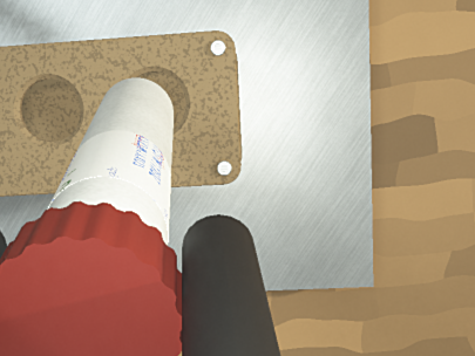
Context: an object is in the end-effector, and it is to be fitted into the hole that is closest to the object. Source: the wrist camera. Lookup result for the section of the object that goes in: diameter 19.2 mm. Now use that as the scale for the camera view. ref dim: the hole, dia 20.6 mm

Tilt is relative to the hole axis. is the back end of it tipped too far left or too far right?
right
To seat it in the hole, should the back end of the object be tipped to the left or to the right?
left
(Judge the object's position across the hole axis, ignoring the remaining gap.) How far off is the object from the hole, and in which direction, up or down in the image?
3 mm down
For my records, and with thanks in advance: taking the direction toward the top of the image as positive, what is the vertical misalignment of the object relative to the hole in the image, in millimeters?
-3 mm
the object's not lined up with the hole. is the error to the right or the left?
to the right
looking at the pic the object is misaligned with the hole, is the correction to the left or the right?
to the left
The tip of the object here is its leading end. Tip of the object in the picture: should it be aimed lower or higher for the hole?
lower
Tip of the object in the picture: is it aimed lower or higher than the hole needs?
higher
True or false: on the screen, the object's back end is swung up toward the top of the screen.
False
